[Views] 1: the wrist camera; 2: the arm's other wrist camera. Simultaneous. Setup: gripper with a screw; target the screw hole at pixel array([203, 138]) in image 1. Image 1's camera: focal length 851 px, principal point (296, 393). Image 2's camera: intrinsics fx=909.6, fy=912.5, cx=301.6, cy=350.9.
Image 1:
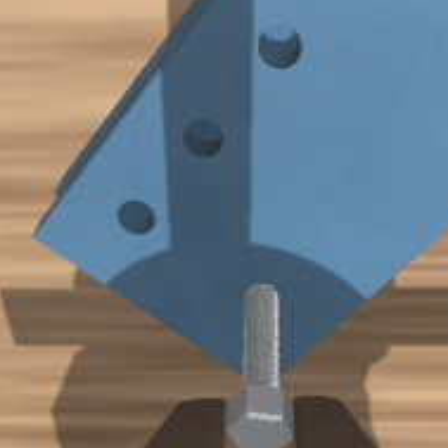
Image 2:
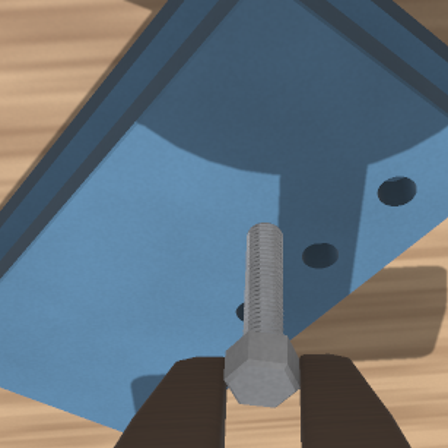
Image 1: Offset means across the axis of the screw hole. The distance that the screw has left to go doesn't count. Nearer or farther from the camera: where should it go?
nearer
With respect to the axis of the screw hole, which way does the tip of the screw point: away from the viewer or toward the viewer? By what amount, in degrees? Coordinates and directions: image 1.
toward, 4.9 degrees
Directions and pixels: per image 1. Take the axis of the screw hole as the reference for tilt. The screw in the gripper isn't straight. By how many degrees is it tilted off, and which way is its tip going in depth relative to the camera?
4.9°, tip toward the camera
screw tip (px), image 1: (262, 296)
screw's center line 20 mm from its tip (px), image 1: (261, 376)
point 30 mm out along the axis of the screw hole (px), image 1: (179, 225)
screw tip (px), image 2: (264, 235)
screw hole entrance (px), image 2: (320, 255)
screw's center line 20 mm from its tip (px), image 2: (263, 322)
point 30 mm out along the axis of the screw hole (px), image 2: (333, 381)
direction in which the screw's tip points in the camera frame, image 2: [-0.02, -0.73, 0.69]
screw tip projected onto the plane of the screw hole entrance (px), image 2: (261, 170)
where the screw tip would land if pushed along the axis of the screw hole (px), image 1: (267, 248)
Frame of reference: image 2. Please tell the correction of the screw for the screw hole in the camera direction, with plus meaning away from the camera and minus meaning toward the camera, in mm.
+23 mm
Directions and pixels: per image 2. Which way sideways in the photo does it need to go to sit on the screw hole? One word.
right
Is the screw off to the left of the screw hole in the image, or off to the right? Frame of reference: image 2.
It's off to the left.
